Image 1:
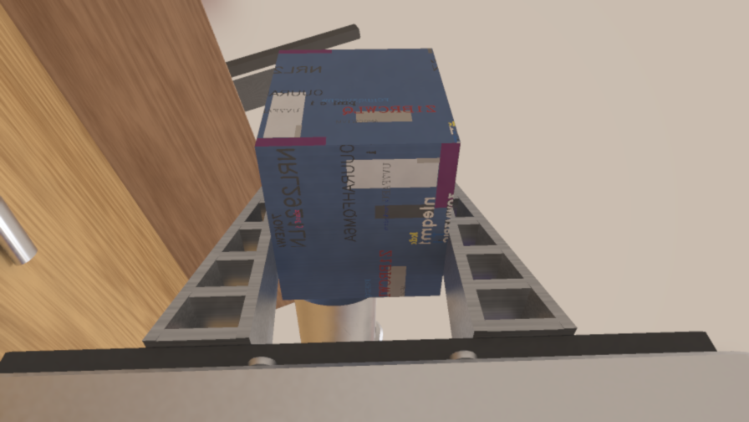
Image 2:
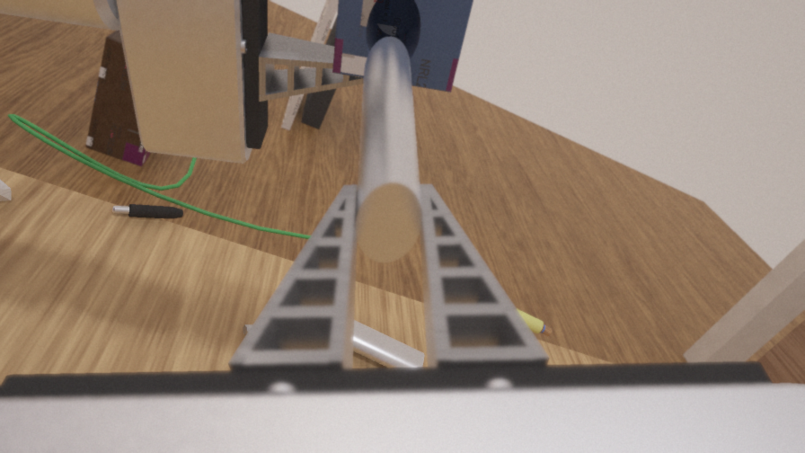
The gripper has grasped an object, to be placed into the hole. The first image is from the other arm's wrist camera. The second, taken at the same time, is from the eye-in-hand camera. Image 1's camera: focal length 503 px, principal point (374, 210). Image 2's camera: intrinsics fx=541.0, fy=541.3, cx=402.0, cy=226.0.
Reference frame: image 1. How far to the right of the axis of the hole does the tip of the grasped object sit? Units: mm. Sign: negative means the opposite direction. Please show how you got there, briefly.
Tip at (334, 285), hole at (357, 244)
Gap along the axis ≈ 16.7 mm
Pushed straight in, it lands at (331, 245)
Its miss has a component of 25.9 px left
Scale that way ≈ 3.57 px/mm
Offset = 25.9 / 3.57 = 7.3 mm
So: -7.3
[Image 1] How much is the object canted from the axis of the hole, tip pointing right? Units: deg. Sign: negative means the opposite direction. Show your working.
Tip at (334, 285)
30 mm back along its center line: (337, 338)
If it were straight, that would be at (339, 343)
The difference has a component of 1.1 px left
At about 2.93 px/mm, that's 1.1 / 2.93 = 0.4 mm
Its tail end leans asin(0.4 / 30) = 1° that way, so its tip points right
So: 1
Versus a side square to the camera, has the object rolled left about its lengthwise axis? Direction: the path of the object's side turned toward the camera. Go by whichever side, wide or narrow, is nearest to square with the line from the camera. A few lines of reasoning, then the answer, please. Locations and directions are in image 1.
Across its tip, its midline runs from (293, 285) to (376, 285)
Square to the camera, that would run from (292, 288) to (376, 282)
So it's rolled about 5° left
So: Yes
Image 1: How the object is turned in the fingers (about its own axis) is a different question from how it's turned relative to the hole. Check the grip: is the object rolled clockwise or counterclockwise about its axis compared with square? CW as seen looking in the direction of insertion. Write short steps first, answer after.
Across its tip, its midline runs from (293, 285) to (376, 285)
Square in the fingers, that would run from (293, 280) to (376, 289)
So it's rolled about 7° clockwise
So: Clockwise
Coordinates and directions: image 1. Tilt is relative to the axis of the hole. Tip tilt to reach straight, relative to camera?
4° away from the camera.
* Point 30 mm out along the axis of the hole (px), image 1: (359, 311)
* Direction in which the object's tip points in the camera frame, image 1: [0.02, -0.72, -0.70]
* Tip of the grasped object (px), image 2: (386, 73)
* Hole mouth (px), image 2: (393, 32)
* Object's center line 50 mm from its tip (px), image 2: (387, 163)
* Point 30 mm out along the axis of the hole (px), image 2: (388, 71)
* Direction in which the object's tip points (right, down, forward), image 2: [-0.03, -0.68, 0.73]
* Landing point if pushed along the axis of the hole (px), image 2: (389, 52)
